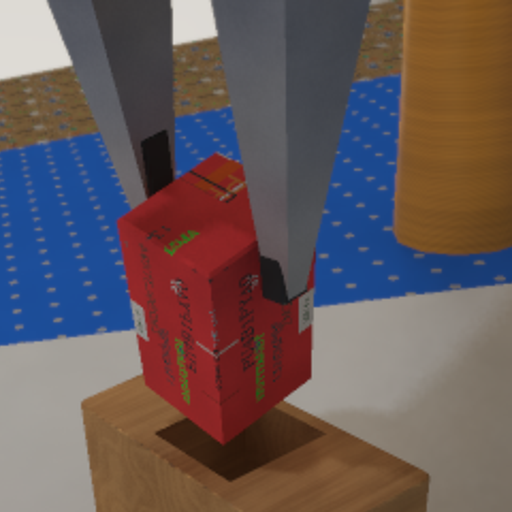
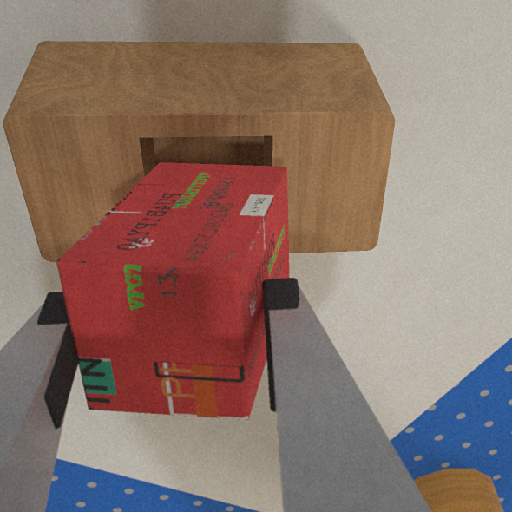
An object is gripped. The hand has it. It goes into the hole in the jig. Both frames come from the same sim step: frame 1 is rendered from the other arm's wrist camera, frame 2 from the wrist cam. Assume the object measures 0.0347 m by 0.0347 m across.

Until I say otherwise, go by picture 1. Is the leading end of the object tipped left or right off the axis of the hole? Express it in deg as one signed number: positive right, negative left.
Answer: 1.0
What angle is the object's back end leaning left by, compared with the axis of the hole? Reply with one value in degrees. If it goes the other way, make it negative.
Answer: 1.0
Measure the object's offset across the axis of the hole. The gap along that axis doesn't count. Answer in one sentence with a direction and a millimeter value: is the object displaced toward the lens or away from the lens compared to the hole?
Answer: It is displaced 3.6 mm away from the lens.
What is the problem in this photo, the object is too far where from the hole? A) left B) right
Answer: A
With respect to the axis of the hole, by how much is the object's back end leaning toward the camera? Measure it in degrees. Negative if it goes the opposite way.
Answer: 18.7
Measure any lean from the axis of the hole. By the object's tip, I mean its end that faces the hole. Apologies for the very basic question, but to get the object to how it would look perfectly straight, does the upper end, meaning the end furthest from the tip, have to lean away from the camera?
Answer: Yes
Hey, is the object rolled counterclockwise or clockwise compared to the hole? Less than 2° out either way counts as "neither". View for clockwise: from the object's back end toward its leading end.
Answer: counterclockwise
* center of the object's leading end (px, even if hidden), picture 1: [226, 383]
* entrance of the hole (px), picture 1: [237, 433]
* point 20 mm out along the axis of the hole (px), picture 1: [235, 377]
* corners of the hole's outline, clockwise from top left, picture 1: [153, 433], [243, 390], [326, 433], [230, 482]
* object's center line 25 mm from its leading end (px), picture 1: [221, 325]
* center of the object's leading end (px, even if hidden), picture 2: [228, 224]
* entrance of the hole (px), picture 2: [210, 193]
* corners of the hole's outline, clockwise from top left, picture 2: [138, 137], [272, 135], [271, 242], [154, 246]
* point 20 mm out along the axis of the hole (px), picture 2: [211, 232]
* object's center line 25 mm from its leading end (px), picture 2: [206, 261]
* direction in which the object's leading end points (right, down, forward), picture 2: [0.10, -0.50, 0.86]
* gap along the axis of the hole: 15.9 mm
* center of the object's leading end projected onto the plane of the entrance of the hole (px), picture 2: [226, 193]
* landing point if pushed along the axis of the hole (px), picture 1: [227, 427]
